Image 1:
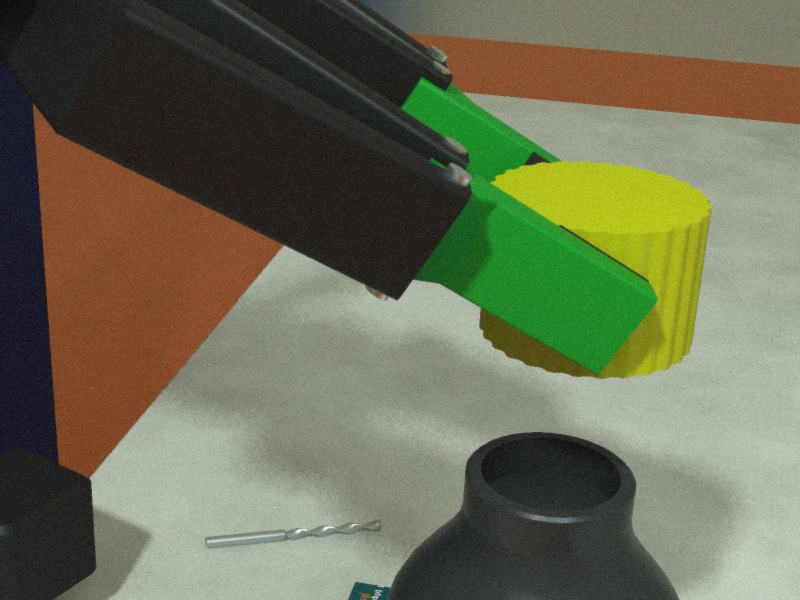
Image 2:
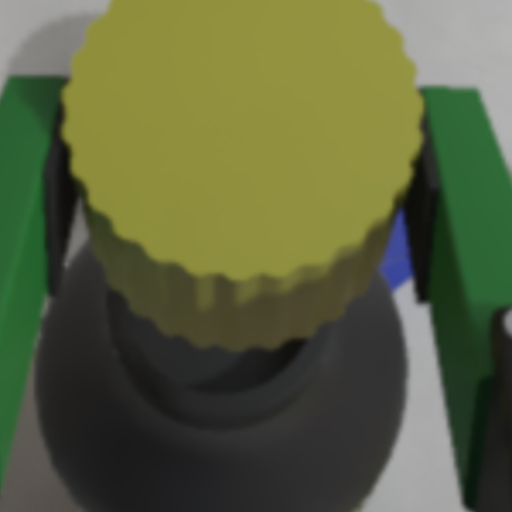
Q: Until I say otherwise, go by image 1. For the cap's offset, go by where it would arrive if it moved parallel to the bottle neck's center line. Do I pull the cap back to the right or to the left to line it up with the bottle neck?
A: left

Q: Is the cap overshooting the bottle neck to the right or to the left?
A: right

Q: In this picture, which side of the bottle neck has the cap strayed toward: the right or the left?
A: It has strayed toward the right.

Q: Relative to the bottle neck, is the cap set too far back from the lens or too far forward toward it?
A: Too far forward toward the lens, 1.8 mm.

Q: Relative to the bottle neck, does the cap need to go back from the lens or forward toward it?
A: Back from the lens, 1.8 mm.
